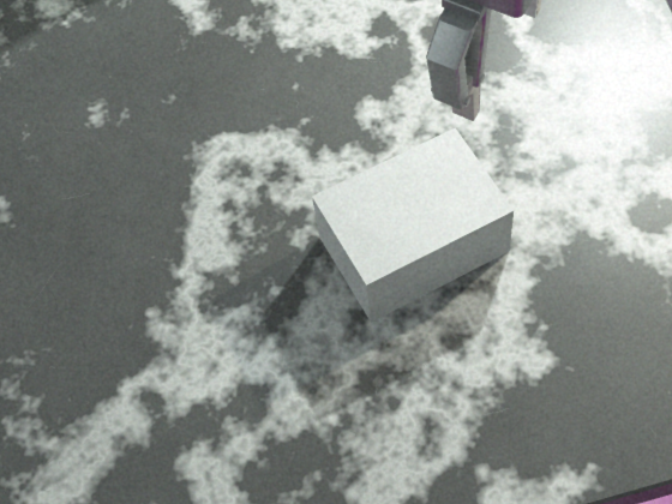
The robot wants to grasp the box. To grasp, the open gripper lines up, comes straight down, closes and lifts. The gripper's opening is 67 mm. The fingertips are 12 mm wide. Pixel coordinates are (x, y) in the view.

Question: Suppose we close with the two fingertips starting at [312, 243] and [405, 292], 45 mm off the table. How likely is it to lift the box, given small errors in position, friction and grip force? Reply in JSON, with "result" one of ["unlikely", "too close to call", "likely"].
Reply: {"result": "unlikely"}
